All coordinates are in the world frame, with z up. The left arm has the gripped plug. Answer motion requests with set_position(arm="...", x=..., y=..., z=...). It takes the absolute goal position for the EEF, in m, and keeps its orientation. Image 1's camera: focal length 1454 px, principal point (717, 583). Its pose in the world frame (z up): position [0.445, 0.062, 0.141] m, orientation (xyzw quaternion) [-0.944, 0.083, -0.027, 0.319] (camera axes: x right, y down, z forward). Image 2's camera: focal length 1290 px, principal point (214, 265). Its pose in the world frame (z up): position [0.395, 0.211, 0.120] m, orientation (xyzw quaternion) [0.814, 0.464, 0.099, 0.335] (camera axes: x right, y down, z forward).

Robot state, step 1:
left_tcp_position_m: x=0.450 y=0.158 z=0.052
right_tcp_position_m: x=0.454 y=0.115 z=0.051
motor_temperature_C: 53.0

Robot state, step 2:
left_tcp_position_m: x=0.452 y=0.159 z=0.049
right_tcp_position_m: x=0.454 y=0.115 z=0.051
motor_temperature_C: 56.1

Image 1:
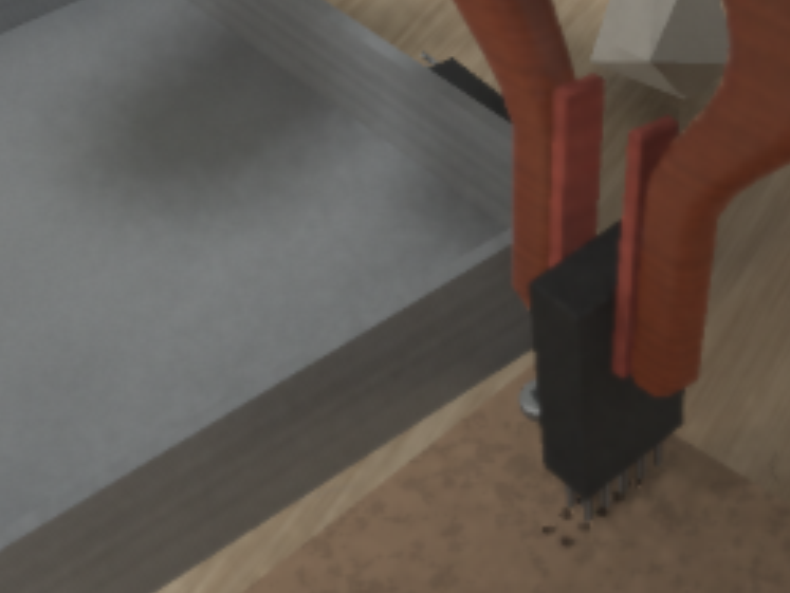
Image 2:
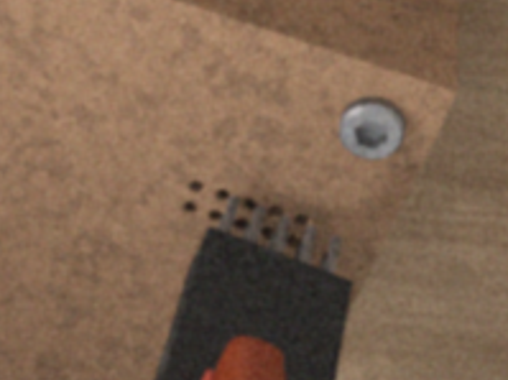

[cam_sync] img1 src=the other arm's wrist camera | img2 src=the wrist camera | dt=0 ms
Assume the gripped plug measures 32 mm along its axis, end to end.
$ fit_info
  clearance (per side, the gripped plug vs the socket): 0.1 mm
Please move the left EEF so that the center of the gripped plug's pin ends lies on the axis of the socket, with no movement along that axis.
set_position(arm="left", x=0.449, y=0.157, z=0.049)
